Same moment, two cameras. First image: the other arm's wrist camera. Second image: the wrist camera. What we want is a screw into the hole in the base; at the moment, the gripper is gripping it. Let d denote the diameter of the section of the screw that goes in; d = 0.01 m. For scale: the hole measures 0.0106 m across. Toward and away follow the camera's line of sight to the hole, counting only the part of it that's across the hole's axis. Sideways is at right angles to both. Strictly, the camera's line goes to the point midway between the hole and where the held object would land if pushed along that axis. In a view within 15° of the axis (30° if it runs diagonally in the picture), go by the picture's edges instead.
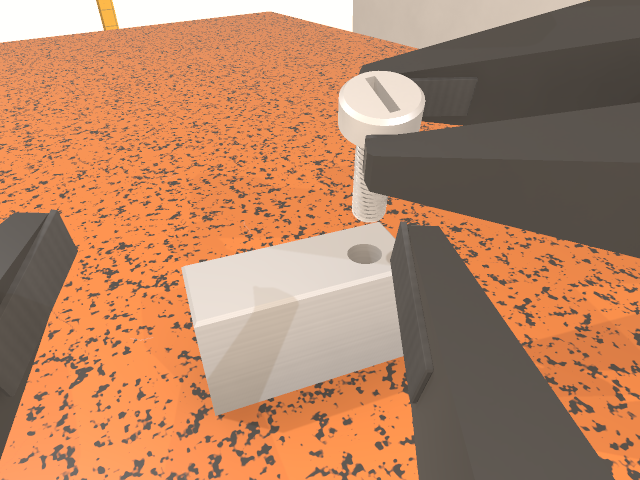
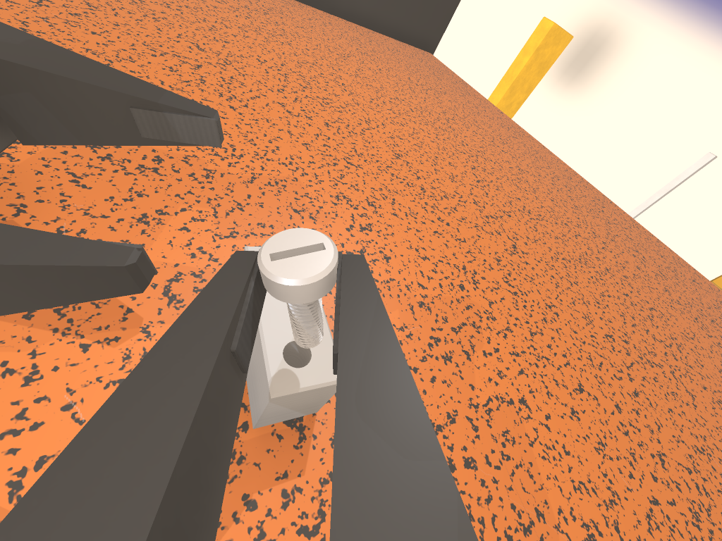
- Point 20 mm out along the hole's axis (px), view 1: (366, 195)
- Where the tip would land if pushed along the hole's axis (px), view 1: (366, 253)
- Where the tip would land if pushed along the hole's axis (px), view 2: (297, 355)
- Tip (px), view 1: (368, 210)
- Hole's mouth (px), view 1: (364, 253)
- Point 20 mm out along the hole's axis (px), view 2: (313, 326)
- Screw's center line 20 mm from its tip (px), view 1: (374, 158)
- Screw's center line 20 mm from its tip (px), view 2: (304, 299)
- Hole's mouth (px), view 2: (297, 353)
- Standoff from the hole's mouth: 15.3 mm

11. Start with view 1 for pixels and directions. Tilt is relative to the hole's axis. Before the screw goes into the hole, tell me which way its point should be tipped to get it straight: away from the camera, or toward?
Toward

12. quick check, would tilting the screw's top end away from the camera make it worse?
no

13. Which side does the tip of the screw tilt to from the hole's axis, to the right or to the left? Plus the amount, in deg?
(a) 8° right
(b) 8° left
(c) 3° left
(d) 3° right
c

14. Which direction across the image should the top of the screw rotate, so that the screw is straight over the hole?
Left
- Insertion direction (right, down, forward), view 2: [-0.39, 0.62, 0.68]
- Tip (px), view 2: (308, 335)

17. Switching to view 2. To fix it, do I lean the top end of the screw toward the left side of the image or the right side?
Right side
